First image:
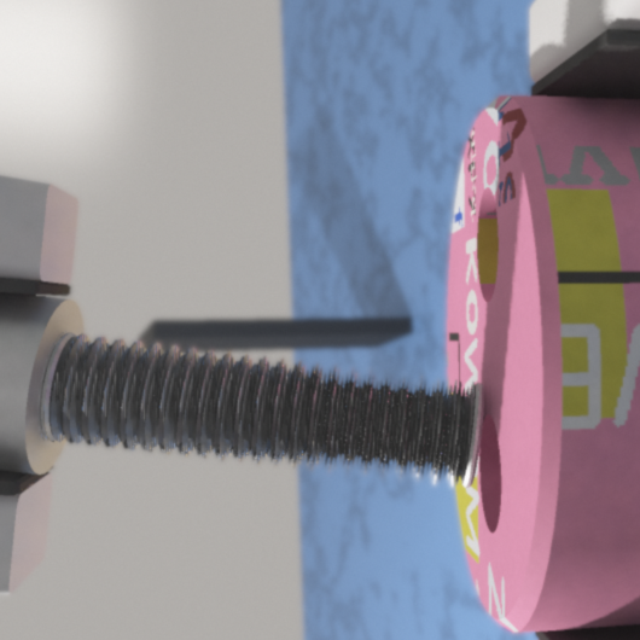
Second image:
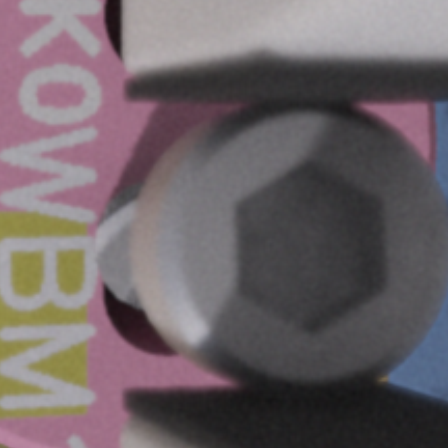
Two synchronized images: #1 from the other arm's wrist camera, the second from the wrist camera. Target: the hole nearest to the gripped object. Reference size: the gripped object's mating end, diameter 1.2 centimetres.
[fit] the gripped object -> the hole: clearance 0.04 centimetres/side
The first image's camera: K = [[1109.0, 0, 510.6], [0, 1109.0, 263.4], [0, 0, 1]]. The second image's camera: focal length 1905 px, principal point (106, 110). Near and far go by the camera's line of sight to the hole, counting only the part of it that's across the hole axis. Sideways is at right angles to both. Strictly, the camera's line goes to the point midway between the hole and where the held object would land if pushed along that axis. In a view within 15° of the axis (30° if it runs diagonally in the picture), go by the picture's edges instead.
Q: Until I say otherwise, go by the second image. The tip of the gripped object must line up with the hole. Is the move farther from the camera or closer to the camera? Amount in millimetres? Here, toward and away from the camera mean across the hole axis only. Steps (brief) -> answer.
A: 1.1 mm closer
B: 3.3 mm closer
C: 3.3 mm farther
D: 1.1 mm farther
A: The second image: tip at (157, 245), hole at (170, 287)
The first image: tip at (477, 435), hole at (490, 473)
Let g be the gap along the axis, d the offset away from the second image's camera, and s the offset downward in the second image
s ≈ -2.7 mm
In the second image it looks -2.8 mm out along the axis: 0.32 g + 0.95 d + 0.02 s = -2.8
In the first image it looks 1.3 mm out along the axis: 0.98 g - 0.15 d + 0.11 s = 1.3
Solving: g = 1.1 mm, d = -3.3 mm
Answer: C

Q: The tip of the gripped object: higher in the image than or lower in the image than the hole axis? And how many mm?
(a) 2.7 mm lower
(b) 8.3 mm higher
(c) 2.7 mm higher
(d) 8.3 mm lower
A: c

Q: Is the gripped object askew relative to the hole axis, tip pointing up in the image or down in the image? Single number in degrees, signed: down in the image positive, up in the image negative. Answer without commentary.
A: 4

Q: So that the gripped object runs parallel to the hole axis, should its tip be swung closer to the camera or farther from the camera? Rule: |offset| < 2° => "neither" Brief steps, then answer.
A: Tip at (157, 245)
50 mm back along its center line: (285, 246)
If it were straight, that would be at (365, 351)
The difference has a component of 115.1 px closer to the camera
At about 14.49 px/mm, that's 115.1 / 14.49 = 7.9 mm
Its tail end leans asin(7.9 / 50) = 9° that way, so its tip points farther from the camera
Answer: Closer
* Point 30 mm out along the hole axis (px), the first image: (203, 484)
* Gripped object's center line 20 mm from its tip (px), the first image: (294, 413)
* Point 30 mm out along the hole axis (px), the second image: (279, 349)
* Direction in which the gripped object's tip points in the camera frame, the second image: [-0.14, 0.07, 0.99]
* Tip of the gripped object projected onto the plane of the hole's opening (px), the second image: (153, 244)
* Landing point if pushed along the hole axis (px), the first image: (486, 434)

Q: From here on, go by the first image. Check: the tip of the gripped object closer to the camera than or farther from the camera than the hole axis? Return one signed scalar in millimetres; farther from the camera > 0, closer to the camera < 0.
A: 1.1

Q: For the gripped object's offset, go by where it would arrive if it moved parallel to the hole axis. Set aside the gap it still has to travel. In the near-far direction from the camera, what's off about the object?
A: It's too far from the camera.

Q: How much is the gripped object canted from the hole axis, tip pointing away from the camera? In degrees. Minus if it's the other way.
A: -5

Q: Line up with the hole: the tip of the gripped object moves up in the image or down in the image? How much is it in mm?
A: 4.1 mm down

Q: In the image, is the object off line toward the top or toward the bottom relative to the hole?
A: Toward the top
